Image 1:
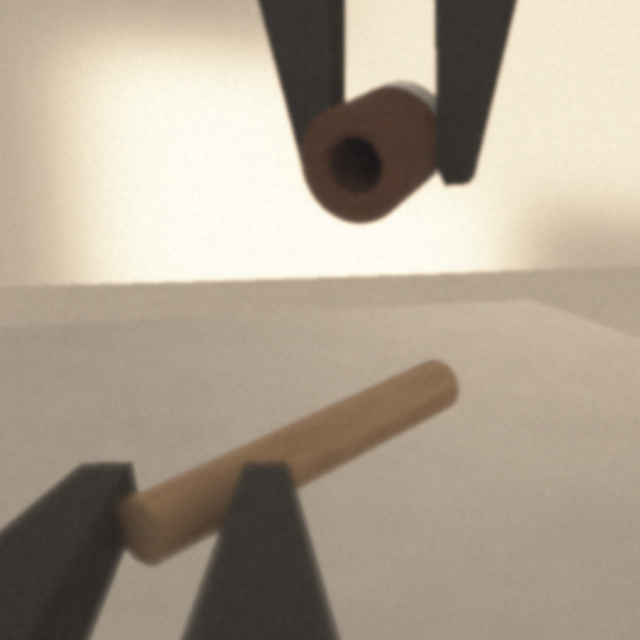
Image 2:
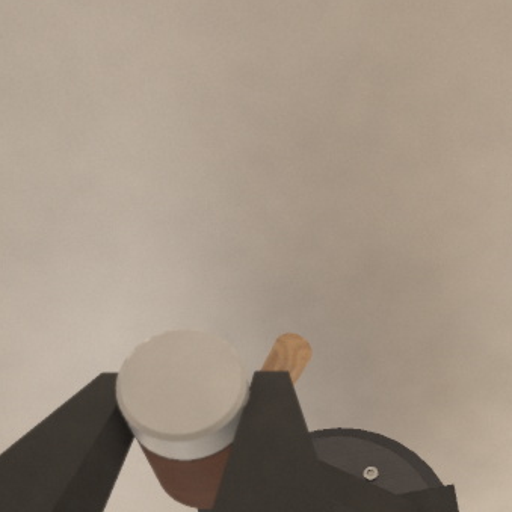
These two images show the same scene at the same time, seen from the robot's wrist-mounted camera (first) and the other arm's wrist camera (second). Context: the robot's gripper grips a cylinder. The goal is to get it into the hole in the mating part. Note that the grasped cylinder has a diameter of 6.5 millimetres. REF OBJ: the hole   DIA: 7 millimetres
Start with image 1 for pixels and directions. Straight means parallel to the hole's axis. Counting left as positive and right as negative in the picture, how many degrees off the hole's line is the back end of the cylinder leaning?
20°

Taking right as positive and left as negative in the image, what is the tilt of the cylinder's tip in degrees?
20°

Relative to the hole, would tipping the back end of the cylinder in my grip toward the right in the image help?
Yes

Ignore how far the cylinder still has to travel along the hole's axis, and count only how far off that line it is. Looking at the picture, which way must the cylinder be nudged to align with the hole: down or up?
Up

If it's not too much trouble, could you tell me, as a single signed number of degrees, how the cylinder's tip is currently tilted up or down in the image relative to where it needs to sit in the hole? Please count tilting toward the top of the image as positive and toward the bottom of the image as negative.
-3°

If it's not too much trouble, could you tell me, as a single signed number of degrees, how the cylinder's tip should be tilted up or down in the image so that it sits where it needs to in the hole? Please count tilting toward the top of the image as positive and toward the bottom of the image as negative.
+3°

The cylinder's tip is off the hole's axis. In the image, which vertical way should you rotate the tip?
Up

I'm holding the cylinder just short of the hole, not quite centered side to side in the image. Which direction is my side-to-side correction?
Leftward.

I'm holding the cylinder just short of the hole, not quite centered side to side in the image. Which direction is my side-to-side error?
Rightward.
